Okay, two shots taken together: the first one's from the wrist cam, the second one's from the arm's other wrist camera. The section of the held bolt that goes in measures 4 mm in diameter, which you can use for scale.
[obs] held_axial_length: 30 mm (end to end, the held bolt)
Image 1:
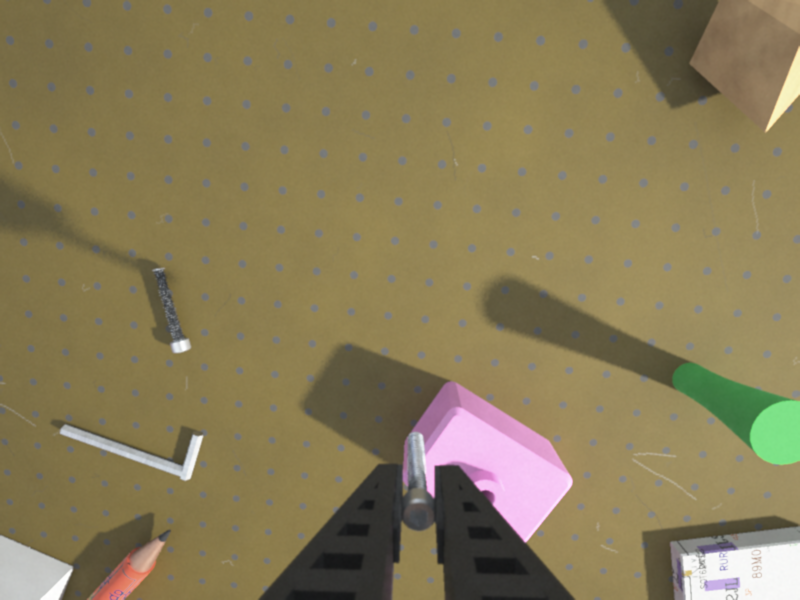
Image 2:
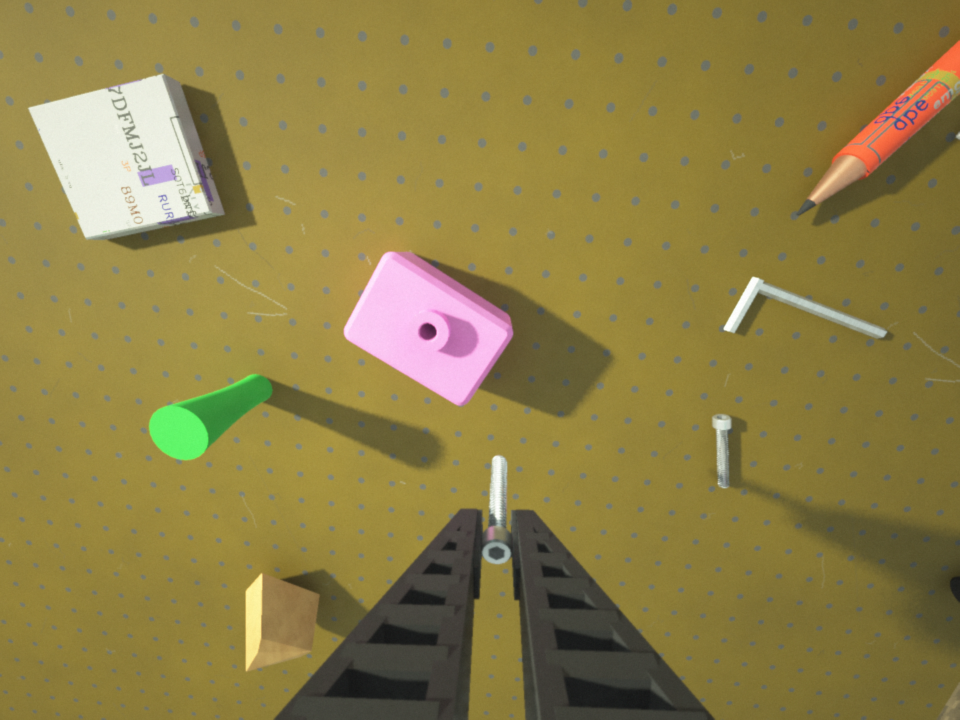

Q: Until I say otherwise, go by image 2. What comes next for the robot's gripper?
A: Tilt the held bolt's back end 4° towards the camera, pivoting on its leading end. Move the held bolt 28.5 mm left and 24.6 mm towards the camera. Then push it straight in.
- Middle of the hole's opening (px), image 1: (485, 498)
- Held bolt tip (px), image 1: (415, 438)
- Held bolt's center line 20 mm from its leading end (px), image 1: (417, 483)
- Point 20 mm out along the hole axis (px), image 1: (497, 547)
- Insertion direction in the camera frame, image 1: [0.04, -0.18, 0.98]
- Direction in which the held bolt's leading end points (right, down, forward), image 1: [0.02, -0.12, 0.99]
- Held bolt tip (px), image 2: (499, 461)
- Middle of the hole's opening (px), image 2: (428, 332)
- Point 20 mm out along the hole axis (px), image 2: (414, 348)
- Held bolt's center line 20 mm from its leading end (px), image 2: (497, 514)
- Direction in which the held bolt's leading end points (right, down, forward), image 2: [0.07, -0.33, 0.94]
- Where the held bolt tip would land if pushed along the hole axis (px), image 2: (499, 426)
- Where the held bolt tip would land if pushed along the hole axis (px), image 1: (416, 403)
